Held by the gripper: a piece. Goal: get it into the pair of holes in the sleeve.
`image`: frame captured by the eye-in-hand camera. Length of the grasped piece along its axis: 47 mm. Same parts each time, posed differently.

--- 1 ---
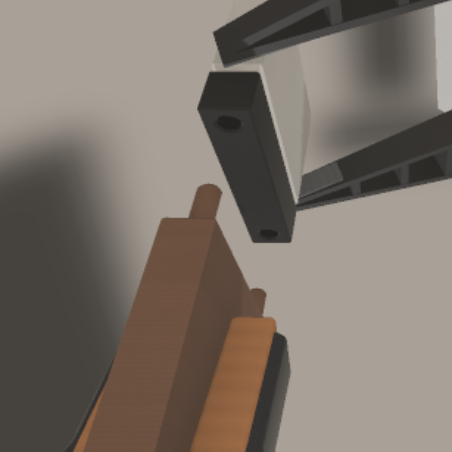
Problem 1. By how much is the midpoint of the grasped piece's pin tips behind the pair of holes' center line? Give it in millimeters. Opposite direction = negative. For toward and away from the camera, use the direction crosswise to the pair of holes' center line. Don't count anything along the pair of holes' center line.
0.0

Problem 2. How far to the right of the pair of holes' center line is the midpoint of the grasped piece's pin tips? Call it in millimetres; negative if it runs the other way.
0.0

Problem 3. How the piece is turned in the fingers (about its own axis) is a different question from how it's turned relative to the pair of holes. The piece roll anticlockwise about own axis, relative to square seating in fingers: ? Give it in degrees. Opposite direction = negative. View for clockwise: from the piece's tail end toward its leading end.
0
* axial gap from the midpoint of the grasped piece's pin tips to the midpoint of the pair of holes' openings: 12.7 mm

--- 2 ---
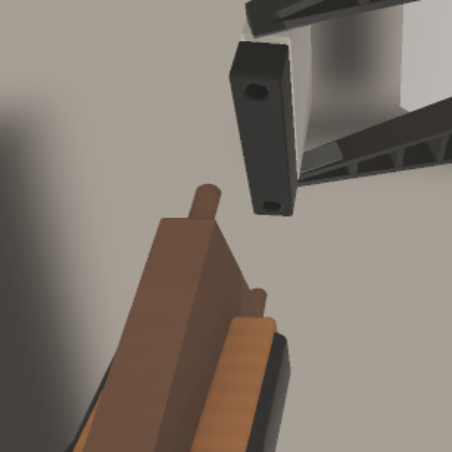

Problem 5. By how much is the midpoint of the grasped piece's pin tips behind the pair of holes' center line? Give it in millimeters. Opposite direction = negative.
2.0

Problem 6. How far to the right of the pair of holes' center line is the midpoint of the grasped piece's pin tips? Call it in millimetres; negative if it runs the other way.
-1.5

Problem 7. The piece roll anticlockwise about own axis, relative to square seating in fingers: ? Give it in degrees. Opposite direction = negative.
0
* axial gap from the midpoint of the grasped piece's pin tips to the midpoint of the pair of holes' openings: 19.0 mm

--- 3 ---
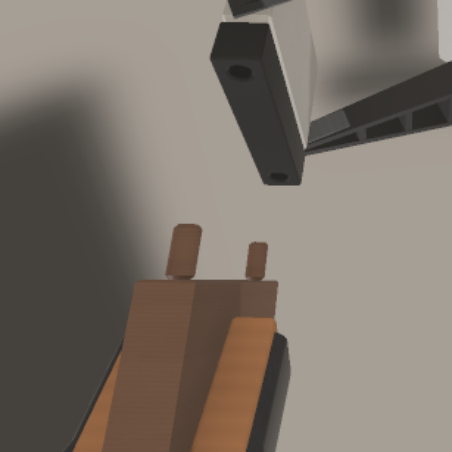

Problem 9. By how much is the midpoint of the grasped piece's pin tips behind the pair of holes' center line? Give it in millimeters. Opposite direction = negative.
-4.1

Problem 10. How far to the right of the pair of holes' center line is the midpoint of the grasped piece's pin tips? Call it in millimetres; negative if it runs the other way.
-2.0

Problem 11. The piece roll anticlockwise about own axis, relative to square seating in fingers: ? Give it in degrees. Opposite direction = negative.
0
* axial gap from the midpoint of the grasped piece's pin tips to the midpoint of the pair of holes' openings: 23.9 mm
